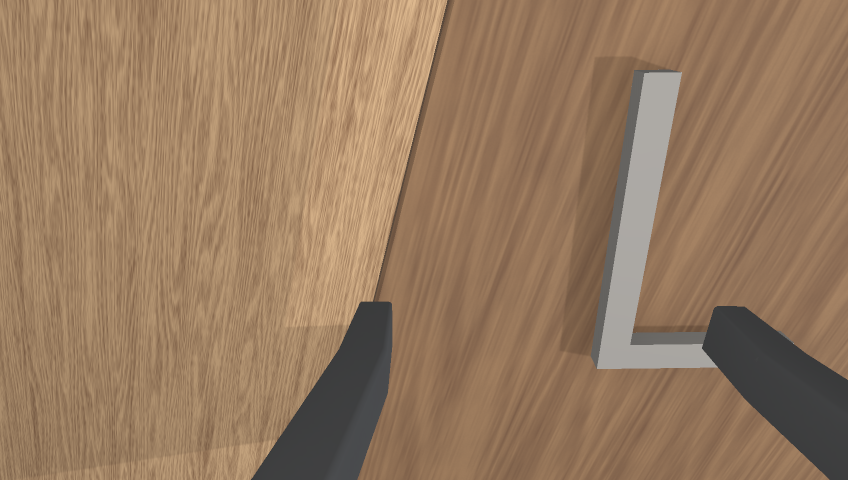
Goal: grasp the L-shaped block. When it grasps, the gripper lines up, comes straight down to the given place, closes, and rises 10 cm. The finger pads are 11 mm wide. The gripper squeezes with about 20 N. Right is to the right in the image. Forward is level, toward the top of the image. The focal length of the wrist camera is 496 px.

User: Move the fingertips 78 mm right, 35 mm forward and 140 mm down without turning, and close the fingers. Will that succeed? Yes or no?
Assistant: Yes

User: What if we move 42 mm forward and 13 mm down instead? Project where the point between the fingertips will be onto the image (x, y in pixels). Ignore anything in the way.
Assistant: [556, 118]

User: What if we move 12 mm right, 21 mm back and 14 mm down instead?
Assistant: [575, 363]

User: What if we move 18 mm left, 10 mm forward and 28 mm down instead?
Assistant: [460, 231]

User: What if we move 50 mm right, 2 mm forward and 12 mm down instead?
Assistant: [750, 291]

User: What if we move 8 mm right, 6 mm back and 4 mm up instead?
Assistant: [589, 361]

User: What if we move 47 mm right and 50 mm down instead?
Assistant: [664, 232]

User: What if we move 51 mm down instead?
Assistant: [512, 232]

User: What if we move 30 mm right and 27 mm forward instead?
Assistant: [721, 207]
